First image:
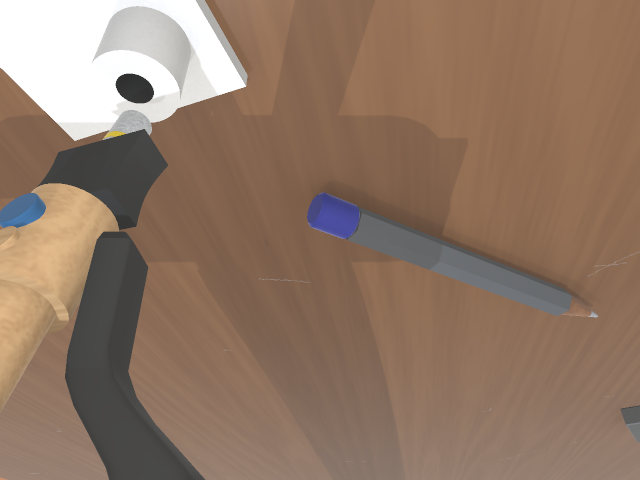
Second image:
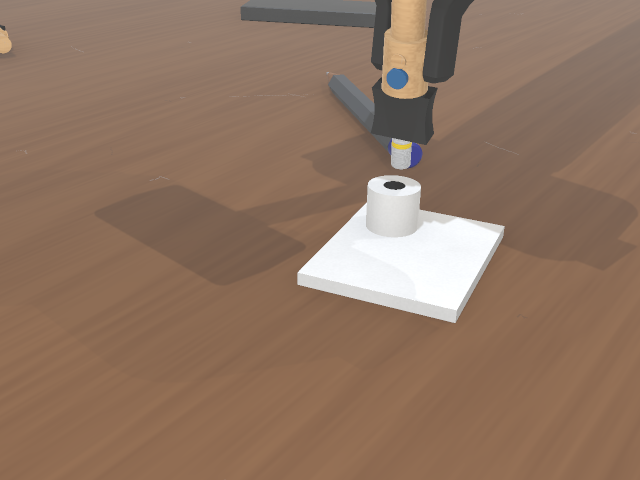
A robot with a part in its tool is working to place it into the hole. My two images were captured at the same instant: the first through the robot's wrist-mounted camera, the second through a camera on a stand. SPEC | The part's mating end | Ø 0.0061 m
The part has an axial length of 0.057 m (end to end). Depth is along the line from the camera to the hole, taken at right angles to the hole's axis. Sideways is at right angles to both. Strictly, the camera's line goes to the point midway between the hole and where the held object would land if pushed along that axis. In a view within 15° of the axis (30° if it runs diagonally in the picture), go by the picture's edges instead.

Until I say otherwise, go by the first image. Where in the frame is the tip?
(136, 123)

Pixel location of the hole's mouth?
(134, 89)

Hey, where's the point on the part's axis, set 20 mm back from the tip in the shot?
(91, 192)

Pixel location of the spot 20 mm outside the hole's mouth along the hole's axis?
(109, 166)

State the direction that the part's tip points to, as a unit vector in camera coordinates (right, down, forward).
[0.11, -0.70, 0.71]

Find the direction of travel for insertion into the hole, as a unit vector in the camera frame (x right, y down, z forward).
[0.00, -0.81, 0.59]

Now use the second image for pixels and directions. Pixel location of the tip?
(400, 164)

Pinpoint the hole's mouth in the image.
(394, 185)

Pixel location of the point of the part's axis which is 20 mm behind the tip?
(403, 106)

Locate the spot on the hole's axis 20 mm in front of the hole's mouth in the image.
(398, 123)

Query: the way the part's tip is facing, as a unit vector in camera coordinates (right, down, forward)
[0.02, 0.79, 0.62]

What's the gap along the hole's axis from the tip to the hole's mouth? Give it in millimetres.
6.0 mm

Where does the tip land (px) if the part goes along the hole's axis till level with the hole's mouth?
(399, 182)

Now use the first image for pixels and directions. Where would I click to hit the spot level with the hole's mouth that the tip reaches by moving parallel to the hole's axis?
(142, 102)

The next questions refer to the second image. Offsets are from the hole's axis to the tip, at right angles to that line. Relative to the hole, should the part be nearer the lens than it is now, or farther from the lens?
Nearer

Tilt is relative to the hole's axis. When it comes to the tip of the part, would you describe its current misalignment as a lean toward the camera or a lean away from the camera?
Away

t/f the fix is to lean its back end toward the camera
false

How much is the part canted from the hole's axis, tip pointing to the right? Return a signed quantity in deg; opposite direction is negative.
1
